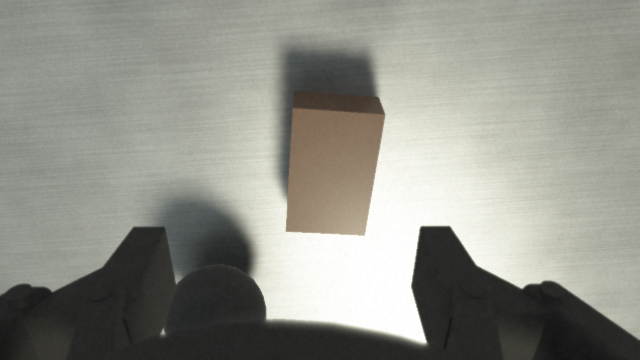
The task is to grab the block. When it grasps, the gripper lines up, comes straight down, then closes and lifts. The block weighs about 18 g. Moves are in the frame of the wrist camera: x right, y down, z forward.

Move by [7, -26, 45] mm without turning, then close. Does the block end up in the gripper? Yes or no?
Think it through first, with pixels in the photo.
Open fingertips: [232, 162] and [407, 163]
Their height above the table: 5 mm
Way in: clear.
The fingers overlap it by 10 mm from their tips.
Width at the pads: 28 mm
Once gripped, the pads press on it head-on.
Weight: about 18 g
Center of mass: [330, 166], 1 mm horizontally from the middle of where it's gripped
The pads can hold that.
Answer: Yes
